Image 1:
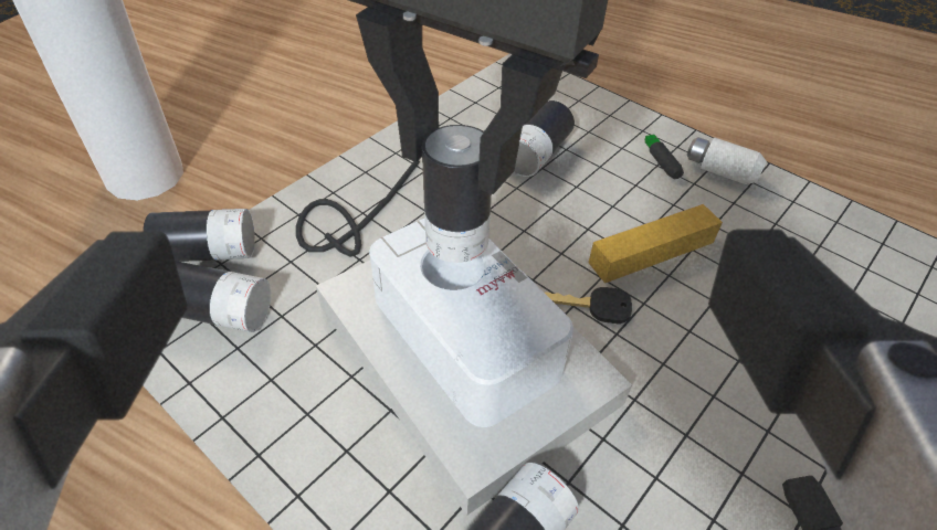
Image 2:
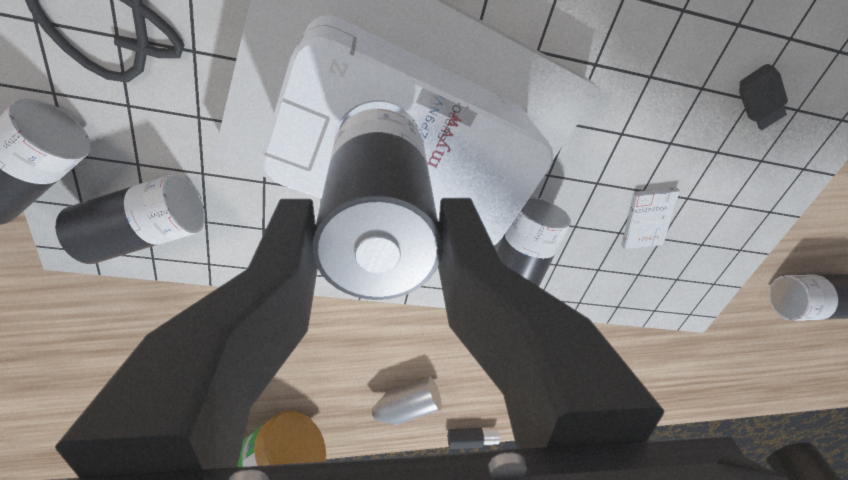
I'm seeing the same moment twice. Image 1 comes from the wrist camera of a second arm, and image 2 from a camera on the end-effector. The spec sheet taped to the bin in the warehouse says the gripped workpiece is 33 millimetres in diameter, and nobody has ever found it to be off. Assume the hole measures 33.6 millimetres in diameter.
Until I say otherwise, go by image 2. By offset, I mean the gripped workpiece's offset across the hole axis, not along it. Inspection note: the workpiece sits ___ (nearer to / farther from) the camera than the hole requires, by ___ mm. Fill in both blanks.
Nearer to, 3.7 mm
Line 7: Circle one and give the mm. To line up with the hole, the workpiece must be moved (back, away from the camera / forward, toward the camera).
Back, away from the camera, 3.7 mm
